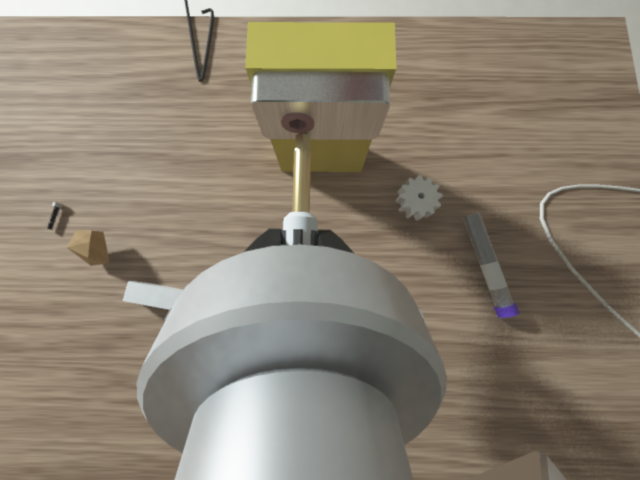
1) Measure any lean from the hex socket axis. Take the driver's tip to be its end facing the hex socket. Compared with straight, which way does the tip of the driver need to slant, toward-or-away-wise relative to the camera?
Away from the camera

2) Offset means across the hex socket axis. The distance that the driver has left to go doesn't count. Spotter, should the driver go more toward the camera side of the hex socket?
Yes

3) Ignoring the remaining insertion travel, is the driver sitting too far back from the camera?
Yes.

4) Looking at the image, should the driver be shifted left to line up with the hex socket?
Yes
